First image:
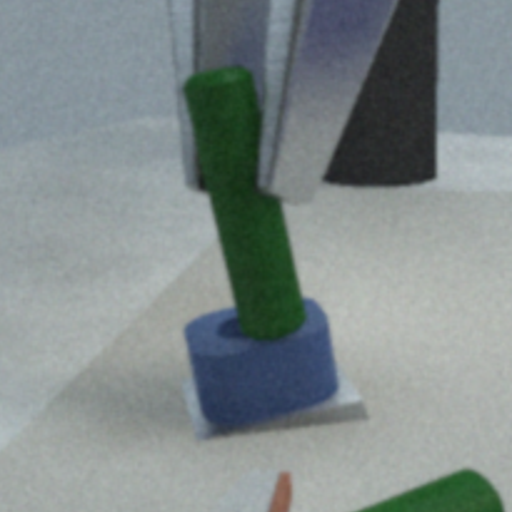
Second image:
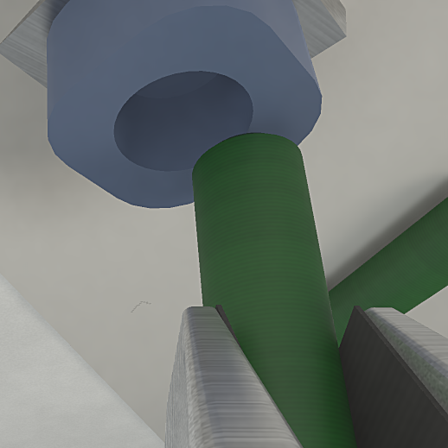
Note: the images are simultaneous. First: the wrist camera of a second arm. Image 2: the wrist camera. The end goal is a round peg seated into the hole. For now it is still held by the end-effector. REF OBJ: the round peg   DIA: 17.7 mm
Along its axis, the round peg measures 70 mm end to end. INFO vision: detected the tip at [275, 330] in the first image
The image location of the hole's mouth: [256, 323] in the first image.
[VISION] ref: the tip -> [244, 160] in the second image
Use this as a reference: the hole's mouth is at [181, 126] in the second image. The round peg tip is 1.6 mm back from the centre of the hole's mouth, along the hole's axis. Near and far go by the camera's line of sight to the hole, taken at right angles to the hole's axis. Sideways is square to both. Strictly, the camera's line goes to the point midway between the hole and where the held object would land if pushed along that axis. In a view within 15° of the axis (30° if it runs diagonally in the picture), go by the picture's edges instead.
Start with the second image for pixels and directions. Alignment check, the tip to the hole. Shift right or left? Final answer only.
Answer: left
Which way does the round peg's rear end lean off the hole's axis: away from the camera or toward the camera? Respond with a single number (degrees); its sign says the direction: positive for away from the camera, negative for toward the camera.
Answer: 1
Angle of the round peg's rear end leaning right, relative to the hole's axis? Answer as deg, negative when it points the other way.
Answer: -3
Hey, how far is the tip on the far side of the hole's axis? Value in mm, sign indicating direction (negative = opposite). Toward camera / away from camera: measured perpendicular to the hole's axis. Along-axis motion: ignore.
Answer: 10.3
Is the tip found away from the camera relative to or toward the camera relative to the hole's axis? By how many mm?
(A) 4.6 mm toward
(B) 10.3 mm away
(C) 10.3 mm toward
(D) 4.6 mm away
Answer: B
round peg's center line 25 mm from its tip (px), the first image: [255, 241]
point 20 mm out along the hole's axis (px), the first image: [244, 255]
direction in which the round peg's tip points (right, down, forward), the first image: [0.17, 0.94, 0.28]
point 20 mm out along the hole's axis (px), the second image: [196, 227]
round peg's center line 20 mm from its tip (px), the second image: [258, 261]
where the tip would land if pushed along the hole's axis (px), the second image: [243, 153]
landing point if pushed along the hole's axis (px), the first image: [276, 336]
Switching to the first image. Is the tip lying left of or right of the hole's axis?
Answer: right
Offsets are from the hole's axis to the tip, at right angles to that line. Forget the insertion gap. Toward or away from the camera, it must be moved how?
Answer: Away from the camera
